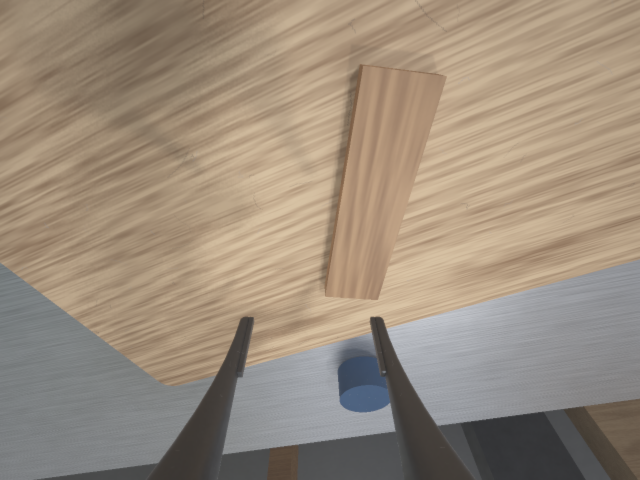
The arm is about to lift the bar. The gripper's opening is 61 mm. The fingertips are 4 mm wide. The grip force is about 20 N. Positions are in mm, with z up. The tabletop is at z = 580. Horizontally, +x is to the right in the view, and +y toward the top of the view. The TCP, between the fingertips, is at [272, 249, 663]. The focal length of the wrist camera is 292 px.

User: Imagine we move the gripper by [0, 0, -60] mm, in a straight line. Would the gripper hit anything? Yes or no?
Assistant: No

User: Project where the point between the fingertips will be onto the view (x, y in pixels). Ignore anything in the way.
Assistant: [312, 251]

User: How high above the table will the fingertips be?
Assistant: 23 mm

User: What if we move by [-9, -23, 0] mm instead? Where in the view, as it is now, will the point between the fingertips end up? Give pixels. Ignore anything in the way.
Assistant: [296, 345]

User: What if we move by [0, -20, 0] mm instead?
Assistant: [312, 342]

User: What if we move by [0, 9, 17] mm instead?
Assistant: [311, 333]

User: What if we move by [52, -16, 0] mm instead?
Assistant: [405, 336]
